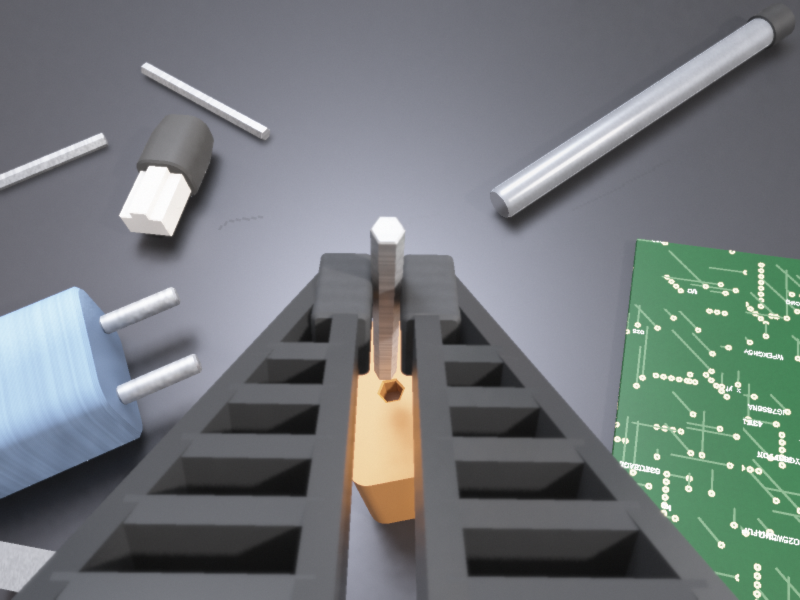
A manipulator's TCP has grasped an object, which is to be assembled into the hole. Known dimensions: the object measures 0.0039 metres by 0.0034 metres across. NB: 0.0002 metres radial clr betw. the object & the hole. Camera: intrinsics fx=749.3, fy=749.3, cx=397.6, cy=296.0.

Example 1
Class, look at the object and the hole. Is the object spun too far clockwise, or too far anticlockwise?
clockwise
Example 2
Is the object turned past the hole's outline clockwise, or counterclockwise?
clockwise
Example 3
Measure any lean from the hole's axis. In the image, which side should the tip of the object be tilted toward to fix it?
Right
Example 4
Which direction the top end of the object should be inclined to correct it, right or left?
It should be inclined to the left.
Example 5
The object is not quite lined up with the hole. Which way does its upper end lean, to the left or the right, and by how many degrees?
To the right, 5.3°
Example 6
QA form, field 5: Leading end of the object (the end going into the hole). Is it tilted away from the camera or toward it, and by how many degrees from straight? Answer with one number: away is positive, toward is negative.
10.2°
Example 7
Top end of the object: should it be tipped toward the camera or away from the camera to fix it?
away
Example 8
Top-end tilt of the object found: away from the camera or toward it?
The top end is tilted 10.2° toward the camera.
